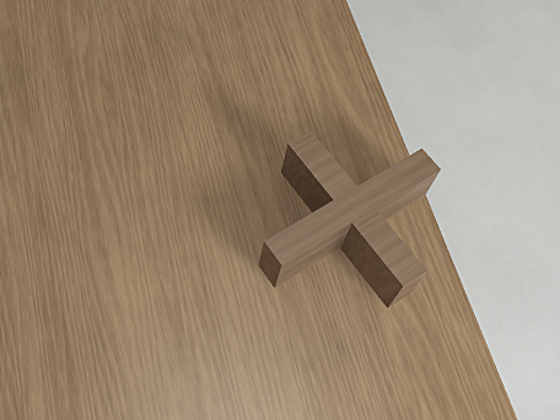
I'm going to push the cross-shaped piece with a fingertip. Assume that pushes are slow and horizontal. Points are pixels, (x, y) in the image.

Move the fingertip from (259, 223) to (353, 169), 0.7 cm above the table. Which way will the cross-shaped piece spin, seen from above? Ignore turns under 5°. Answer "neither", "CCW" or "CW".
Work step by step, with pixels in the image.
In the image, it goes mostly right.
The center of mass is at (348, 217). Projected to the push's height, it's at (345, 225).
The push's line passes above the center of mass.
Pushing right, above the center of mass, turns it clockwise.
Answer: CW
